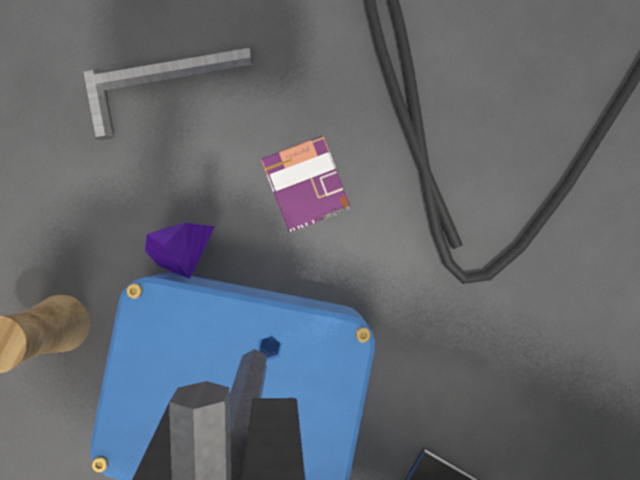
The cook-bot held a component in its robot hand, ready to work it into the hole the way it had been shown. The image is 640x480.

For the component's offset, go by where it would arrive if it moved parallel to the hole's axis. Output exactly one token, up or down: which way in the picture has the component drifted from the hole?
up
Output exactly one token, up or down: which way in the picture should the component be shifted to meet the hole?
down
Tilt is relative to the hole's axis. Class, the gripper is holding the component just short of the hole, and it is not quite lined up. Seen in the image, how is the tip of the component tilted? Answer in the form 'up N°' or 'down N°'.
up 8°
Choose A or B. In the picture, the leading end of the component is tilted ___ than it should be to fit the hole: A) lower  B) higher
B
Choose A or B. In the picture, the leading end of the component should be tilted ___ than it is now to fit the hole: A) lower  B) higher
A
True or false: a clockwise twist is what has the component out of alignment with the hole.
False
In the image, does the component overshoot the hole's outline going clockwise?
No.
